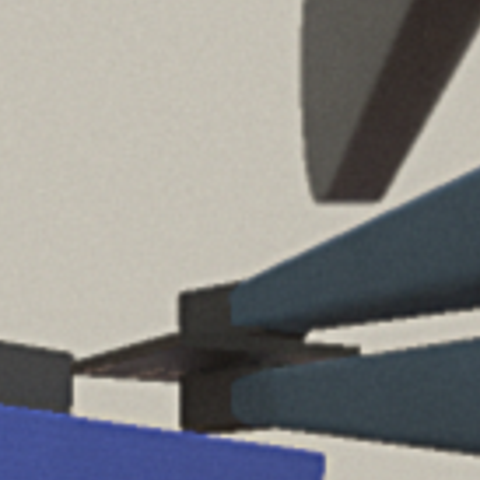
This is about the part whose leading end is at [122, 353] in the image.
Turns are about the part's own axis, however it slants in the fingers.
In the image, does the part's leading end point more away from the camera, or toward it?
Toward
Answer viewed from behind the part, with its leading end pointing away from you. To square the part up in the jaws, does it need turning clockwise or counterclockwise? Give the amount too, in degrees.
Counterclockwise, 4°
